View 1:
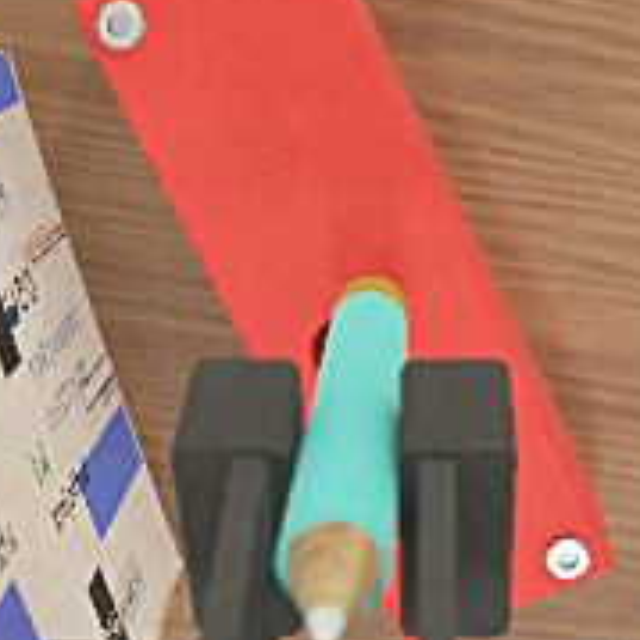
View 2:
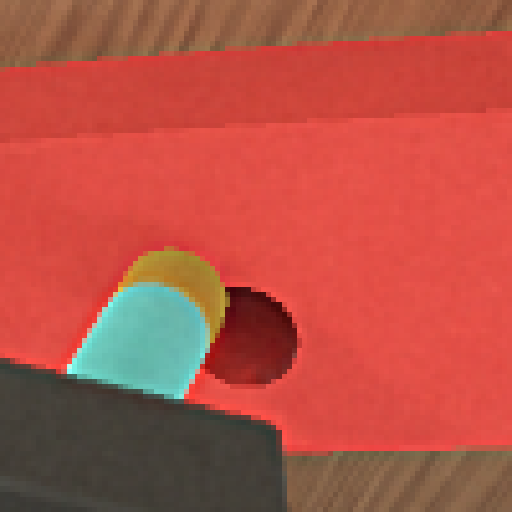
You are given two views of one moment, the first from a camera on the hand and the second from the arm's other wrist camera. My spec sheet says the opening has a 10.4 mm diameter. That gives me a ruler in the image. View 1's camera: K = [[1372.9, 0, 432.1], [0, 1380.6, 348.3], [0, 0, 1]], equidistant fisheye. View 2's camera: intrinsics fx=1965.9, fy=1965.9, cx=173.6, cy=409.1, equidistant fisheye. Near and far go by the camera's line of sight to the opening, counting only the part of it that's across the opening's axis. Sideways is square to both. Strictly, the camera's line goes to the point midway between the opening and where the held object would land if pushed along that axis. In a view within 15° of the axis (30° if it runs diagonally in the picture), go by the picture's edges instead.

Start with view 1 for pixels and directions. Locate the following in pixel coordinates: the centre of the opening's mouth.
[348, 352]
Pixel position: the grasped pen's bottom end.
[371, 309]
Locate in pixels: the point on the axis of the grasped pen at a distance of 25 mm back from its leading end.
[362, 371]
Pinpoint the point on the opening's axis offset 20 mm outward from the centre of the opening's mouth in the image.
[338, 403]
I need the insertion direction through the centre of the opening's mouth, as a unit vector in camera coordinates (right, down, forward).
[0.01, -0.31, 0.95]
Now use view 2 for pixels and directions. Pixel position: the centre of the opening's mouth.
[243, 337]
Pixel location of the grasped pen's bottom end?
[177, 293]
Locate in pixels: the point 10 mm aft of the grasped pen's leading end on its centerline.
[150, 341]
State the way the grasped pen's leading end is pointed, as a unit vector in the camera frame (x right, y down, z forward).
[0.24, -0.46, 0.85]
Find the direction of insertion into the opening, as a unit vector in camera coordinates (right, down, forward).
[0.24, -0.47, 0.85]
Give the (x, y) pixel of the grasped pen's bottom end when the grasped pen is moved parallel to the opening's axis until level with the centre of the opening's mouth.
[184, 281]
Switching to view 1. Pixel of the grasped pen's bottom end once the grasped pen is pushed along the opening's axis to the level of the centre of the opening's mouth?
[372, 304]
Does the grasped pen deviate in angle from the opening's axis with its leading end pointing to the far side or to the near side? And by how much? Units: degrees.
0°
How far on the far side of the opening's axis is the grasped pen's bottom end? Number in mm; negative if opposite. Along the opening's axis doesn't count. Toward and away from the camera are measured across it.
-7.3
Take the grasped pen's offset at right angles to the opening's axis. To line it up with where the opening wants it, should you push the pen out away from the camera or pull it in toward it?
Push out
